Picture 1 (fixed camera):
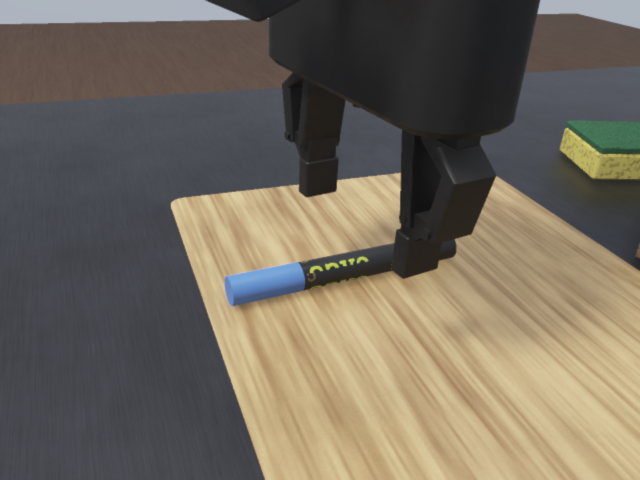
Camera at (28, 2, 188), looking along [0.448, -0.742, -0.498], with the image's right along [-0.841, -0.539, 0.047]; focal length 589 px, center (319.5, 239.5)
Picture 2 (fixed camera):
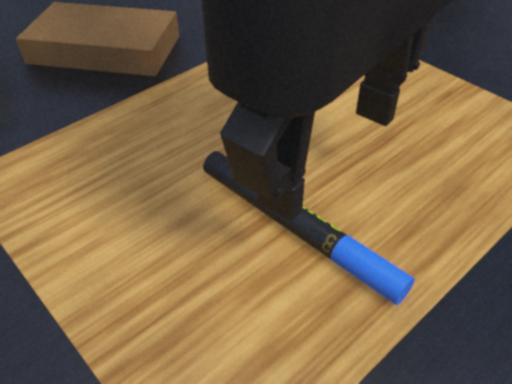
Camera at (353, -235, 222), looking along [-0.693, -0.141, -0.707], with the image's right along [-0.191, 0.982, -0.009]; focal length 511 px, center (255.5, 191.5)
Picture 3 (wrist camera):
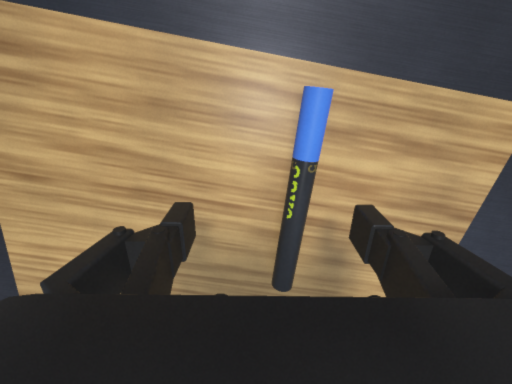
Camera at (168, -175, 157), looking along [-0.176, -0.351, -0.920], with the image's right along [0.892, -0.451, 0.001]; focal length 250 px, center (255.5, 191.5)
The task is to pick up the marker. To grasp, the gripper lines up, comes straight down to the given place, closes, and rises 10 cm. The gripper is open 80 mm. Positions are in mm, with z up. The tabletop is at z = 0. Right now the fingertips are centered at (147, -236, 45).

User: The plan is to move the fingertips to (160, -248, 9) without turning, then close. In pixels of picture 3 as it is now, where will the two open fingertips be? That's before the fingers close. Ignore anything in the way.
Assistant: (233, 198) and (356, 200)

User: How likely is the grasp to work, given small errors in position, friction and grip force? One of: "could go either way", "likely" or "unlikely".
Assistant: could go either way

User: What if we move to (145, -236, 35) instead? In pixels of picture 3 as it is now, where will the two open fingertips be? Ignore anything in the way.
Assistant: (194, 213) and (339, 215)

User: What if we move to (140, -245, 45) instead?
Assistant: (192, 238) and (343, 240)

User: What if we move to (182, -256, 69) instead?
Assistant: (276, 251) and (462, 254)

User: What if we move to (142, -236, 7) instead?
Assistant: (200, 194) and (322, 196)

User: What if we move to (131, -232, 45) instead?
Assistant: (163, 227) and (318, 229)
